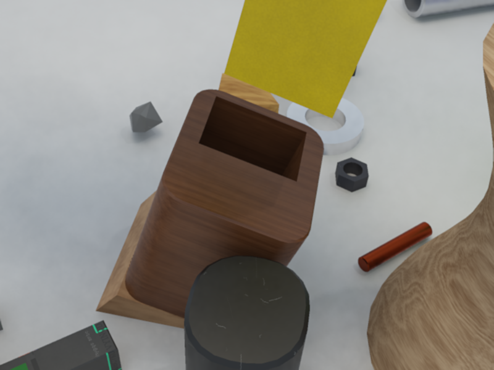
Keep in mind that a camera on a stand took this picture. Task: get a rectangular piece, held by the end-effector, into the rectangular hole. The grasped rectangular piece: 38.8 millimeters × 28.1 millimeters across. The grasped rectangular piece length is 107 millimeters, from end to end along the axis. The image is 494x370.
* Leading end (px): [288, 74]
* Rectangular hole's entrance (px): [255, 137]
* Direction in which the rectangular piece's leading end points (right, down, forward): [-0.25, 0.66, 0.70]
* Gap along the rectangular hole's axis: 38 mm
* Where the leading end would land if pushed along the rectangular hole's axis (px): [252, 146]
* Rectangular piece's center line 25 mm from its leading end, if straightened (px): [317, 15]
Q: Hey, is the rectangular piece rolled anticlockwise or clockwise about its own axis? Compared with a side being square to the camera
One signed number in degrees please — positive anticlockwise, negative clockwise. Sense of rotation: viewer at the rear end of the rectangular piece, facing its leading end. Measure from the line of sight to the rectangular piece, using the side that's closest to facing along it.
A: -3
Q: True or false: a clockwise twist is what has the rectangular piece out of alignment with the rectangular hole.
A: True
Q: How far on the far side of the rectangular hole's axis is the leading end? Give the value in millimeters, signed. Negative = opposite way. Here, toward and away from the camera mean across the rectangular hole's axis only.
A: -6
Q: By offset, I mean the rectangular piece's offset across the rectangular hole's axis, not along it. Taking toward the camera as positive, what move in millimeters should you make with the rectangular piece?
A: -6 mm
